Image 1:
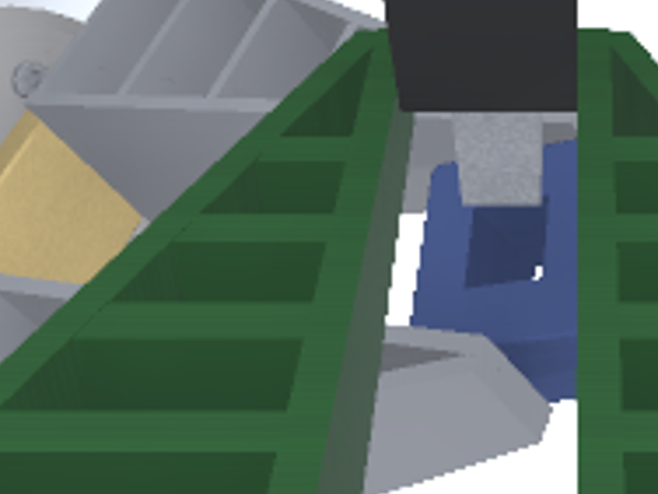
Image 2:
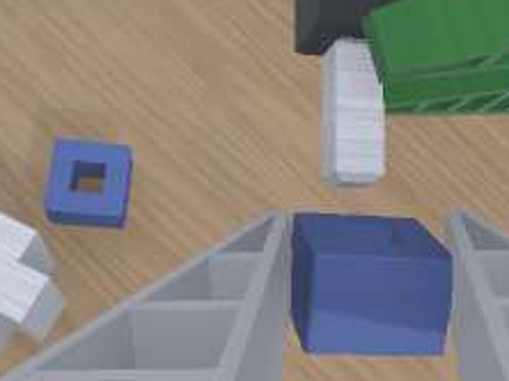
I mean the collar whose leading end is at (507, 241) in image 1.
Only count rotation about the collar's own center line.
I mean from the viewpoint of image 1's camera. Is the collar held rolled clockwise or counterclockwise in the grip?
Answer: counterclockwise

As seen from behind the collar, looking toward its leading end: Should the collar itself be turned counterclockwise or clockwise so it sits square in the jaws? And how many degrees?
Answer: counterclockwise, 14°

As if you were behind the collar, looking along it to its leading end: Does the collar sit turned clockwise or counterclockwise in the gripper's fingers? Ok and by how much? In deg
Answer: clockwise, 14°

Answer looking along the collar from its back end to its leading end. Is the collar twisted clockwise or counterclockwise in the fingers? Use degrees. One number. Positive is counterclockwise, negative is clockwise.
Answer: -14
